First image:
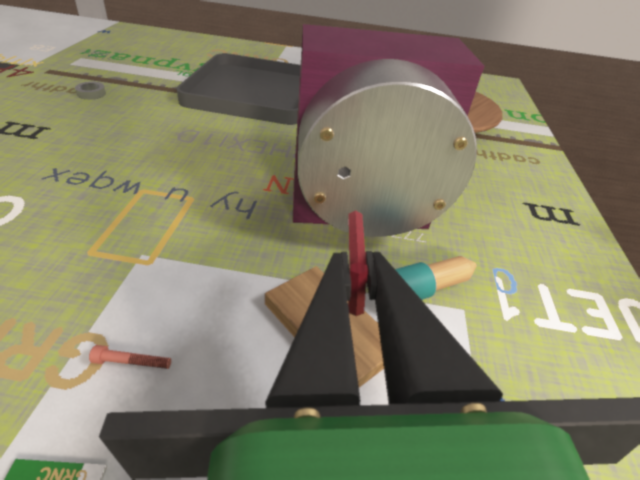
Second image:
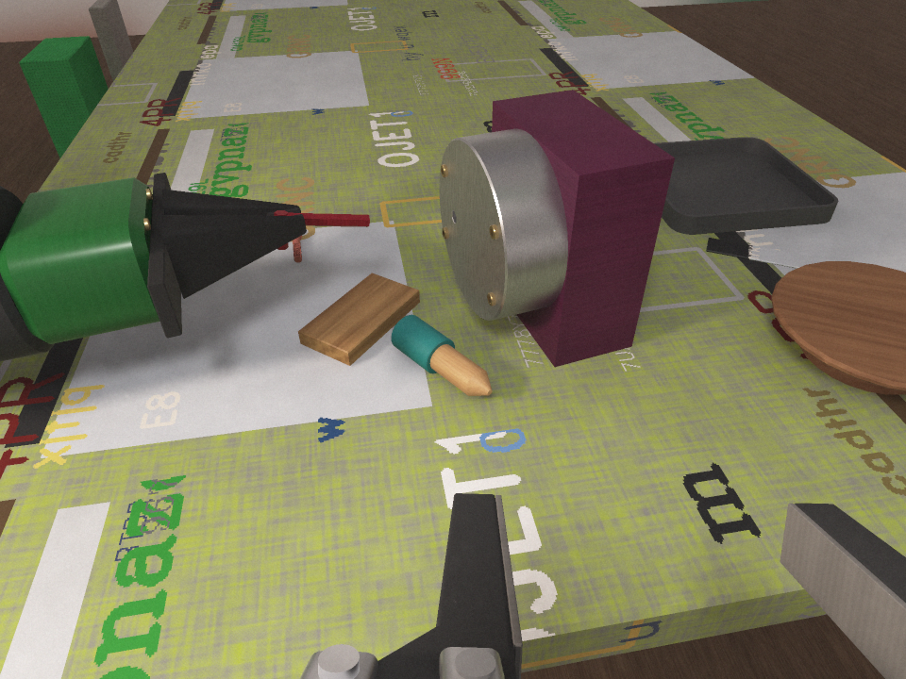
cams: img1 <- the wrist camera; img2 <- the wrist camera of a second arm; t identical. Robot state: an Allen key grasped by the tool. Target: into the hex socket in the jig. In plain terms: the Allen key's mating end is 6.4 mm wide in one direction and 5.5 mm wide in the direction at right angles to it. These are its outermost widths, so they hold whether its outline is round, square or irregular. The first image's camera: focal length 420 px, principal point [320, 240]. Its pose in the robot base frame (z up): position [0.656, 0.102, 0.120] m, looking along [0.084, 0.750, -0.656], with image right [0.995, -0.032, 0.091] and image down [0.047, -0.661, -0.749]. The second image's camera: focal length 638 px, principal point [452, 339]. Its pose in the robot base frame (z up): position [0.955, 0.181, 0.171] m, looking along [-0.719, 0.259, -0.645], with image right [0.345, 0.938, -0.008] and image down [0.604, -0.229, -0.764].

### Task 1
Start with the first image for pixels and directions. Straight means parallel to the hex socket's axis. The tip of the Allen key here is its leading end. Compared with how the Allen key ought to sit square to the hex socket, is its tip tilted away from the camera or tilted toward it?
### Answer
Away from the camera

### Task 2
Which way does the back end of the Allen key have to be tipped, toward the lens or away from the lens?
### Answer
Away from the lens

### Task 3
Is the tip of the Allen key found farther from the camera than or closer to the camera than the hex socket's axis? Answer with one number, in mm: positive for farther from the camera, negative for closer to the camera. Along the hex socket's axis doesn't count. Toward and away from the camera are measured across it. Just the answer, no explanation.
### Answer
-6

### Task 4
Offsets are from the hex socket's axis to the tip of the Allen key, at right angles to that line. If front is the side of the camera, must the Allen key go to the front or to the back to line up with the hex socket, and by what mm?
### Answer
To the back, 6 mm.

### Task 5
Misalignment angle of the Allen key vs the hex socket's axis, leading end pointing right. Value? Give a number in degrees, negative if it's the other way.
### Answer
+3

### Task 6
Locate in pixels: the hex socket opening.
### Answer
[344, 172]

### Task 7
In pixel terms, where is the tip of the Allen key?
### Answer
[355, 216]

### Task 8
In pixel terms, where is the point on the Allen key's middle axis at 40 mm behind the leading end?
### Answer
[357, 274]

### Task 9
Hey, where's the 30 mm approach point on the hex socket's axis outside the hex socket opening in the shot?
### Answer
[349, 209]

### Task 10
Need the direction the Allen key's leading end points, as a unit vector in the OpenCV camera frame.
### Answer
[0.05, -0.51, 0.86]

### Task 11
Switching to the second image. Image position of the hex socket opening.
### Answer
[453, 216]

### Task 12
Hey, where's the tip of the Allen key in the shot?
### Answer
[368, 220]

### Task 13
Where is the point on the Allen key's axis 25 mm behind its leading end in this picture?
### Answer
[316, 219]

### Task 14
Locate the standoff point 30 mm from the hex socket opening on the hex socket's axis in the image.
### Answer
[397, 227]

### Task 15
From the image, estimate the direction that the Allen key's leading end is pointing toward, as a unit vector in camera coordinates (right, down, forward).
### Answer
[0.95, -0.03, 0.30]

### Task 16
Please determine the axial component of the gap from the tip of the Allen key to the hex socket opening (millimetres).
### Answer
44 mm

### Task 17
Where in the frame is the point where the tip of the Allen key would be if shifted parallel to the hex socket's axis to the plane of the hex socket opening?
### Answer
[453, 205]

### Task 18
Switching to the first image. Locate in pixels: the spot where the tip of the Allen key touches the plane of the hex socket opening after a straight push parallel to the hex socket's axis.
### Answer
[346, 160]

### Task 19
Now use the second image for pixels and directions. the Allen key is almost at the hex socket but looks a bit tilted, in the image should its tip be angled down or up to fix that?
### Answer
its tip should be angled up.

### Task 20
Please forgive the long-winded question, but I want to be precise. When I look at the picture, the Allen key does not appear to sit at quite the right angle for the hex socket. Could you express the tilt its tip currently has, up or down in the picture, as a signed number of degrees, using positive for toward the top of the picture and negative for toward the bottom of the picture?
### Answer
-11°
